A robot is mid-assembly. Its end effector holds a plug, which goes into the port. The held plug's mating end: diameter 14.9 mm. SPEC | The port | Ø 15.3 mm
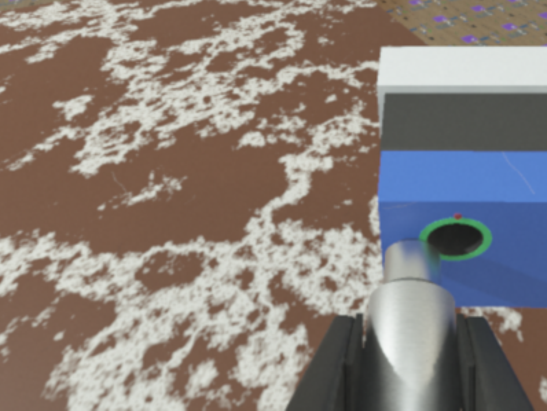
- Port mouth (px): (455, 240)
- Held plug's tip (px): (413, 248)
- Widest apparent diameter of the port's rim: 57 px
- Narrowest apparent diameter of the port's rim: 33 px
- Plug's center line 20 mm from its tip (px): (411, 329)
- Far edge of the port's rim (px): (455, 256)
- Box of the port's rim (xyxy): [426, 222, 483, 256]
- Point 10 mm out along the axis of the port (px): (458, 277)
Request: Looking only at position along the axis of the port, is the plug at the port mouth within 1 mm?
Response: Yes
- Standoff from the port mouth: 0.3 mm
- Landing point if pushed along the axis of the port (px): (413, 247)
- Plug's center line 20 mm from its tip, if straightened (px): (413, 329)
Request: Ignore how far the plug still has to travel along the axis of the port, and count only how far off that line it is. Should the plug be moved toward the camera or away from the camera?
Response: toward the camera
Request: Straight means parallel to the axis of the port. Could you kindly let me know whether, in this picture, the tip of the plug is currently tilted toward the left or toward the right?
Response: The tip is tilted toward the right.
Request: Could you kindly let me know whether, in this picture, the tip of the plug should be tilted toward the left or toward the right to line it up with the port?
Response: The tip should be tilted toward the left.
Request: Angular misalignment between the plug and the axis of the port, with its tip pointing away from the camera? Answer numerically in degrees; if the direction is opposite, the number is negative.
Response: -0.6
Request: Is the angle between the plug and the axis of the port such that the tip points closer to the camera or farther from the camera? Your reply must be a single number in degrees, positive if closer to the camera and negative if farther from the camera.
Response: 0.6
